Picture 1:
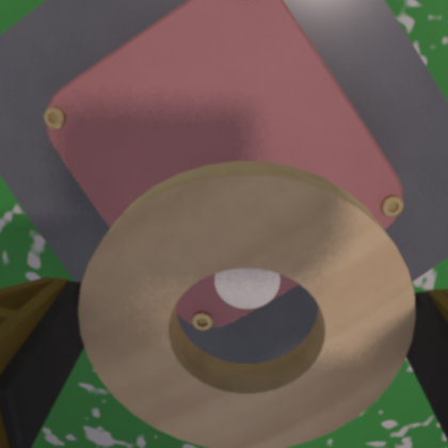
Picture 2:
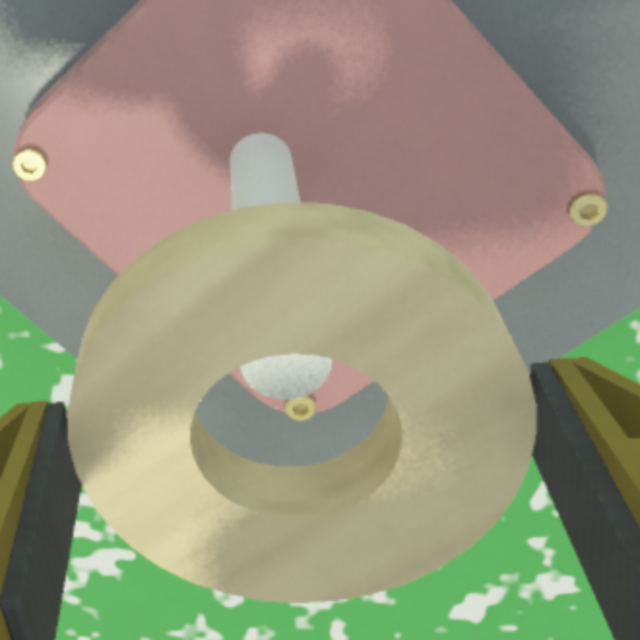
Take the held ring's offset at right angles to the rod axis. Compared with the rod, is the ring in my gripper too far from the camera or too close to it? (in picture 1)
It's too far from the camera.
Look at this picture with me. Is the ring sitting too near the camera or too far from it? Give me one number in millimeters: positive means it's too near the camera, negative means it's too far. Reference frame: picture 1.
-1 mm
